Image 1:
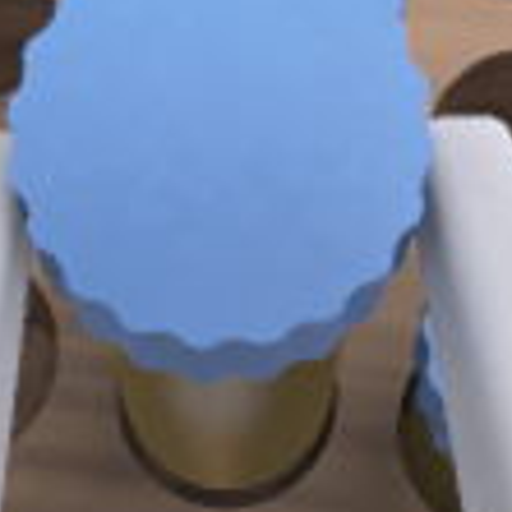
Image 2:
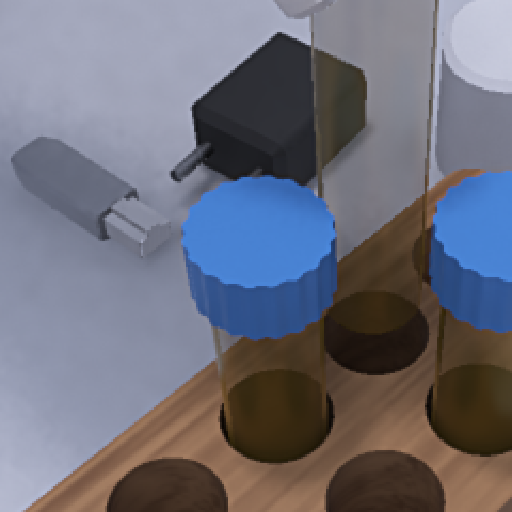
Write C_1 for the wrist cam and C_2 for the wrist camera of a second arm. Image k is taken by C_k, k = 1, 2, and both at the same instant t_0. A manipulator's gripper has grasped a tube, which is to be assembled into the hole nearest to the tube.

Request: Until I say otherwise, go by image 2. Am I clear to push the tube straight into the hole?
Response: Yes. It's lined up and straight, so guide it straight in.
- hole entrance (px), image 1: [226, 391]
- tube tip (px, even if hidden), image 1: [227, 383]
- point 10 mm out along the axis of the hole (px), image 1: [225, 376]
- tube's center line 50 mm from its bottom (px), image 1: [225, 287]
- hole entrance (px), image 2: [375, 332]
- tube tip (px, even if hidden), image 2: [371, 298]
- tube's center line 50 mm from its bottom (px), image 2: [373, 116]
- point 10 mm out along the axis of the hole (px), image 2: [375, 302]
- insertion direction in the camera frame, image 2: [-0.03, 0.59, 0.81]
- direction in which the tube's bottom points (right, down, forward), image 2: [-0.03, 0.58, 0.81]
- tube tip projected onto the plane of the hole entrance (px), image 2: [371, 330]
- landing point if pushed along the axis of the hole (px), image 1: [228, 399]
